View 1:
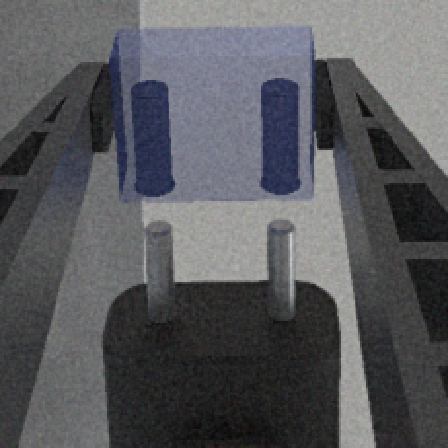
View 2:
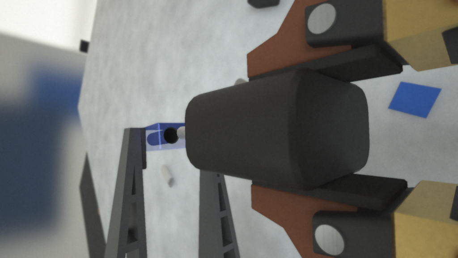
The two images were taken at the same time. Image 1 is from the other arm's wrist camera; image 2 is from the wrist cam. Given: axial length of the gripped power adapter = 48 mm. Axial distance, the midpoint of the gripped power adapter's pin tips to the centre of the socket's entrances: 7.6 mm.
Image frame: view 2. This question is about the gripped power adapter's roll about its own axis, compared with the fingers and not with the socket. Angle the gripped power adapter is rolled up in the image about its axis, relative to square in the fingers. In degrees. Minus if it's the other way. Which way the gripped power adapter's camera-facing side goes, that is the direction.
0
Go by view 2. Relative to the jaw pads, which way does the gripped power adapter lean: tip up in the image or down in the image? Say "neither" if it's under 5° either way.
neither
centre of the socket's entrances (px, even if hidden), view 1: [217, 183]
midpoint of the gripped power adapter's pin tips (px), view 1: [219, 225]
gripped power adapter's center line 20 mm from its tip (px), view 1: [222, 335]
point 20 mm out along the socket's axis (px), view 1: [221, 290]
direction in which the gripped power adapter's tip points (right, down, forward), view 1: [-0.01, -0.95, -0.30]
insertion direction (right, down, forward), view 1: [-0.01, -0.92, -0.39]
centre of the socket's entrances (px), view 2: [193, 134]
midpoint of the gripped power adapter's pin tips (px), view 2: [204, 132]
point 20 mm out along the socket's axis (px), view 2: [226, 128]
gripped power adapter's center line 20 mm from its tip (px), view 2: [243, 131]
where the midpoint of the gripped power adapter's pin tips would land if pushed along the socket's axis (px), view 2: [193, 134]
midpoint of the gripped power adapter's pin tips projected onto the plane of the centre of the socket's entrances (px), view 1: [218, 183]
